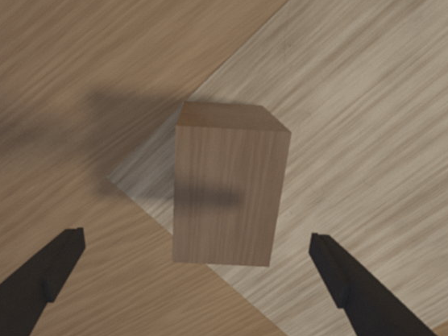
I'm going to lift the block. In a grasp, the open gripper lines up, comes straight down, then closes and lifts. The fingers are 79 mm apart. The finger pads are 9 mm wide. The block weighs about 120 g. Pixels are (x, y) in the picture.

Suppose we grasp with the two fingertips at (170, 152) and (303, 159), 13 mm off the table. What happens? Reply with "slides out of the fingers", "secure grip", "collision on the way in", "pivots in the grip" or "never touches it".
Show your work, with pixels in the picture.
Way in: clear.
The fingers overlap it by 49 mm from their tips.
Width at the pads: 47 mm
Once gripped, the pads press on it head-on.
Weight: about 120 g
Center of mass: (222, 175), 5 mm horizontally from the middle of where it's gripped
The pads can hold that.
Answer: secure grip
